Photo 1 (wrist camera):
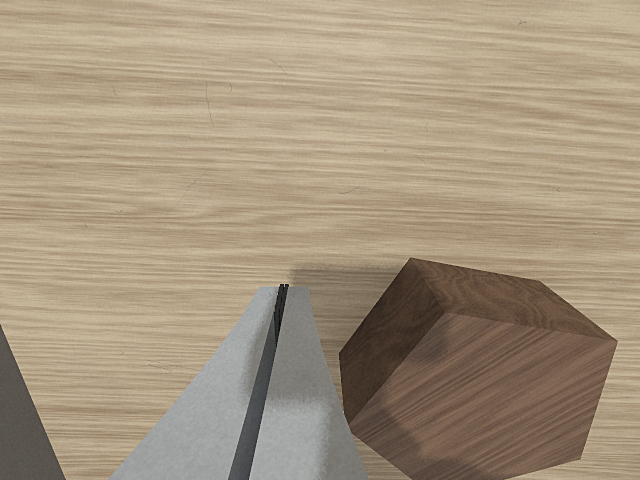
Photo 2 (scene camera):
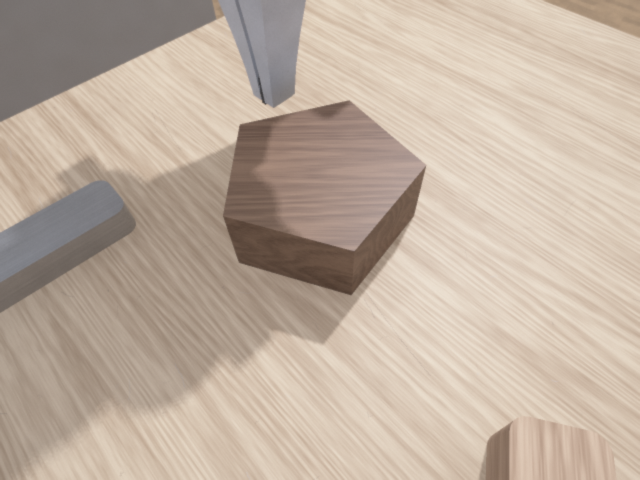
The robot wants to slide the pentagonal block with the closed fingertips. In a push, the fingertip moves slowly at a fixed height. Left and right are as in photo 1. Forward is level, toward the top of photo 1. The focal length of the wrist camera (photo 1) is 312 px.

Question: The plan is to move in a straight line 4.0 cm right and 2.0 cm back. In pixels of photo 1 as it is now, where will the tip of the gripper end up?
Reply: (403, 353)

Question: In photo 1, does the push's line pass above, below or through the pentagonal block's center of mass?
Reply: Through it

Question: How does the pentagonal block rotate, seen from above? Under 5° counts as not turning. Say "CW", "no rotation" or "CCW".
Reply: no rotation

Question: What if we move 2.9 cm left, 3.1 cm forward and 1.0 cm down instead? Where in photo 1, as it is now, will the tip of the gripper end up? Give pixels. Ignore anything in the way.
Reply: (190, 199)

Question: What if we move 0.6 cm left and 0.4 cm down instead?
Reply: (268, 296)
